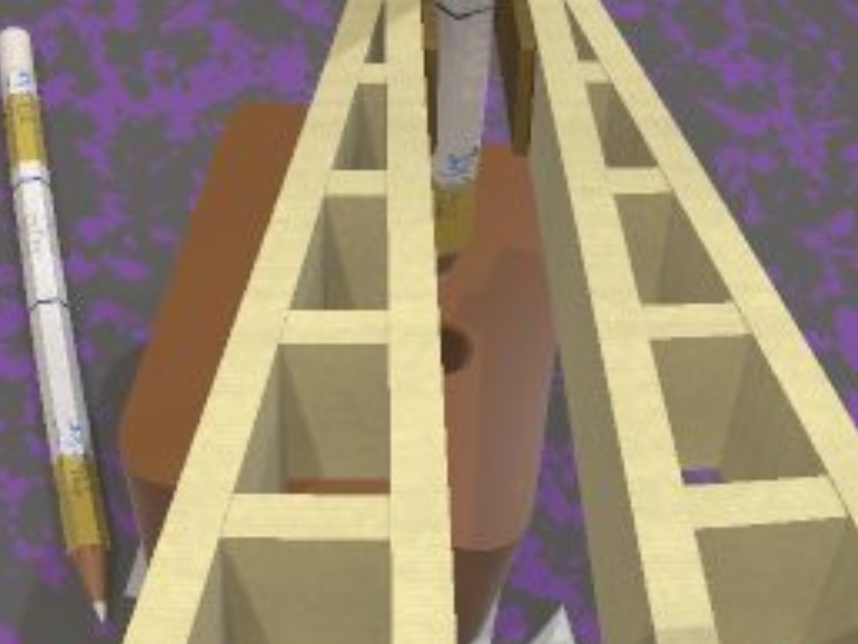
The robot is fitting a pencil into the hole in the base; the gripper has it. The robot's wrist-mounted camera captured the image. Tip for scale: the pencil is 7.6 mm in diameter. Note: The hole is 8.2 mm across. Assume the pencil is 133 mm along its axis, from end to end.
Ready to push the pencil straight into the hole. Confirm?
No. Tilt the pencil's rear end 3° right and 6° away from the camera, pivoting on its leading end. Move the pencil 0.21 cm right and 0.20 cm toward the camera. Then guide it straight in.
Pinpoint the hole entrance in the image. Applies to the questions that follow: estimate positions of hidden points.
[441, 347]
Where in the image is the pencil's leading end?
[440, 279]
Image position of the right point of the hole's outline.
[468, 352]
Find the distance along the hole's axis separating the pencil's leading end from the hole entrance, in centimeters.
1.51 cm
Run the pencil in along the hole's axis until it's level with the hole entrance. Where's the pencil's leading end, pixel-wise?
[430, 333]
